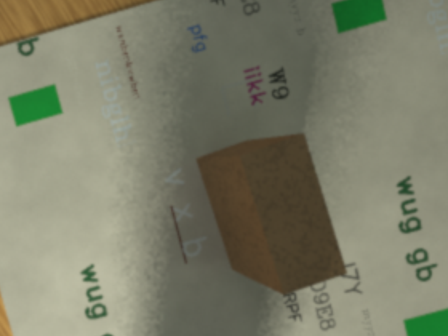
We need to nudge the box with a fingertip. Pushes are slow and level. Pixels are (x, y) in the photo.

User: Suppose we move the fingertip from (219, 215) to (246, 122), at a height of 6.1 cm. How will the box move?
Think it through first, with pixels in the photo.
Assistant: In the photo, it goes mostly up.
The center of mass is at (263, 209). Projected to the push's height, it's at (284, 213).
The push's line passes left of the center of mass.
Pushing up, left of the center of mass, turns it clockwise.
Answer: It slides, and turns clockwise by about 15° (seen from above).
